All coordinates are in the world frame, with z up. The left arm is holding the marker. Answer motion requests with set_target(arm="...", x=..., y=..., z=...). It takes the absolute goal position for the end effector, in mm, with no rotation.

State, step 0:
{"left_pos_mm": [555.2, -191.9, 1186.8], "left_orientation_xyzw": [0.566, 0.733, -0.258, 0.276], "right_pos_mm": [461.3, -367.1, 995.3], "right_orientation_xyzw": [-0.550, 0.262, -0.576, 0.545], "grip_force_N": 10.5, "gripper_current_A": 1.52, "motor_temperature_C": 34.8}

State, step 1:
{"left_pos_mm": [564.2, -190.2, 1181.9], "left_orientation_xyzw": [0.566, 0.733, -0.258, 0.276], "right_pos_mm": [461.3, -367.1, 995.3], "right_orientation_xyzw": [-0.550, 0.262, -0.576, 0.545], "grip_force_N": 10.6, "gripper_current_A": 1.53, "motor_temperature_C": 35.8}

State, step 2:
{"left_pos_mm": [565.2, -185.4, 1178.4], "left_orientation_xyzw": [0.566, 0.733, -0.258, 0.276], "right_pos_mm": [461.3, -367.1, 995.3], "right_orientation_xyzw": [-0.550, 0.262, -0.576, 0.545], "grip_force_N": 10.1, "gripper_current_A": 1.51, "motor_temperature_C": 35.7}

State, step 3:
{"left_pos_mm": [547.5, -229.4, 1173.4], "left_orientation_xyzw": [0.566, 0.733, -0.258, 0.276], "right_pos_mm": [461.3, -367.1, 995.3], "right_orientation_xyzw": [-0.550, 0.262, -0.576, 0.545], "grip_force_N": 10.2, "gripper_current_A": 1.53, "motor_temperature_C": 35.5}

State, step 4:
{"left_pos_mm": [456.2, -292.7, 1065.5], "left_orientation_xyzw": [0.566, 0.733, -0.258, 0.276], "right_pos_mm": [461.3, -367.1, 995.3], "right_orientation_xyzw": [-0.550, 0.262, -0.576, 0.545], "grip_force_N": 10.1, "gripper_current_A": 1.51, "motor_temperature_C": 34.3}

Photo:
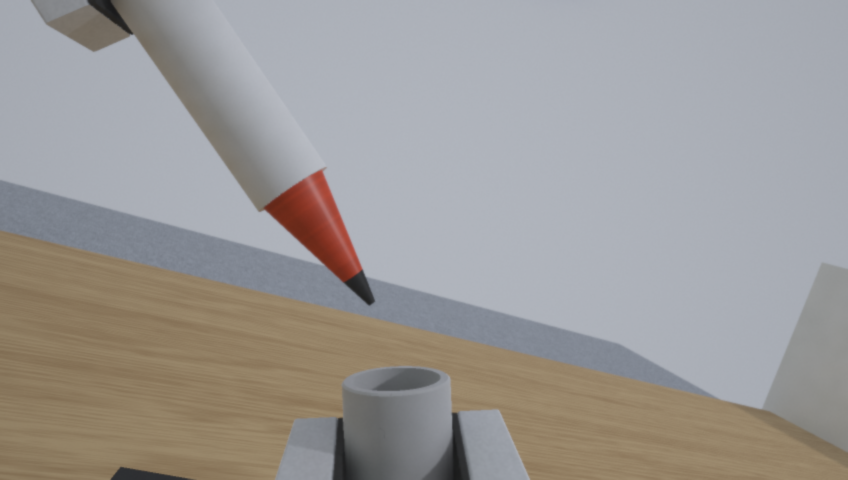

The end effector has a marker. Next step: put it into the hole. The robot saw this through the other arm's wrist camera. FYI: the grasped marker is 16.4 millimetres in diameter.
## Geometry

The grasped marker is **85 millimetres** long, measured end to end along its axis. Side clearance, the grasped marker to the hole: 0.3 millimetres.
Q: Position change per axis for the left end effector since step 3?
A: [-91.3, -63.3, -107.9]
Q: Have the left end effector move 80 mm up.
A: set_target(arm="left", x=456.2, y=-292.7, z=1145.5)
